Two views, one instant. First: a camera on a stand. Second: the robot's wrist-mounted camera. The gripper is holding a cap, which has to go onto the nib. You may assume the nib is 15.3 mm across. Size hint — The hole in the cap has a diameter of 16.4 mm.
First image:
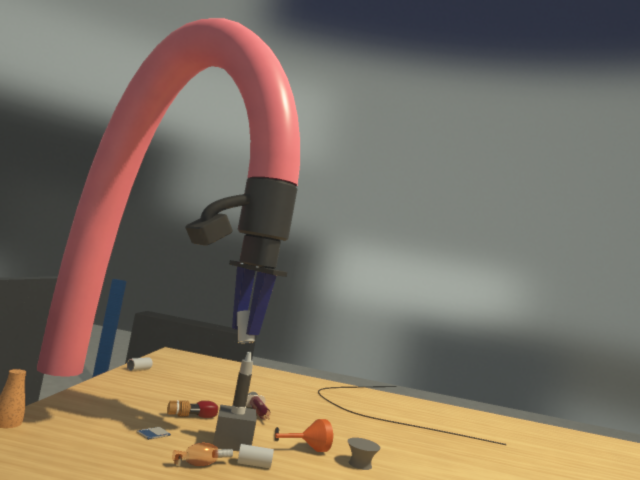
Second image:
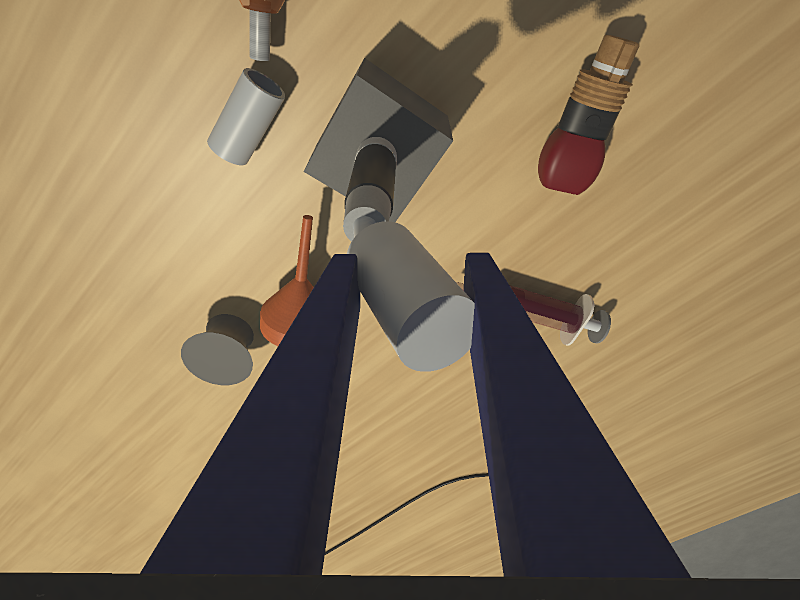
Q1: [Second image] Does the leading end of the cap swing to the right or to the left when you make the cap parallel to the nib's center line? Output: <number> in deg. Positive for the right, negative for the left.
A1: 22

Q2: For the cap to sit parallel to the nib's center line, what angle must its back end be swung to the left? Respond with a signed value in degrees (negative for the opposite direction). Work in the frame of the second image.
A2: 22

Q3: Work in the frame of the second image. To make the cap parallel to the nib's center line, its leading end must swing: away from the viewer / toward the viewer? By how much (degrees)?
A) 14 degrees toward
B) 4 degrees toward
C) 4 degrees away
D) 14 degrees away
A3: B

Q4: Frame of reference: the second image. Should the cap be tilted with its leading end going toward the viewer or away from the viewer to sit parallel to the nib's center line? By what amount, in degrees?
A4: toward, 4 degrees

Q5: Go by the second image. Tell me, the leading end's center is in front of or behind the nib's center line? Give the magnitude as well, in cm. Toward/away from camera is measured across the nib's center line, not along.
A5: in front, 0.36 cm

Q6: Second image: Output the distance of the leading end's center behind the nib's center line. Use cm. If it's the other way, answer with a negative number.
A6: -0.36
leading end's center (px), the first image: (246, 342)
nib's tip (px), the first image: (249, 352)
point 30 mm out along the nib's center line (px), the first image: (253, 328)
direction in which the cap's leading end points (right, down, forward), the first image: [0.09, 0.94, -0.32]
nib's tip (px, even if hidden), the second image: (362, 242)
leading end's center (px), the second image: (381, 254)
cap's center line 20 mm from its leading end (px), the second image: (409, 292)
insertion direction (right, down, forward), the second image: [0.02, -0.58, 0.81]
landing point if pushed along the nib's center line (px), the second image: (383, 234)
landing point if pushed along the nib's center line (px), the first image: (244, 351)

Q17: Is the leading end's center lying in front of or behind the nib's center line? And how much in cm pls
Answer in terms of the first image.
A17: behind, 0.35 cm
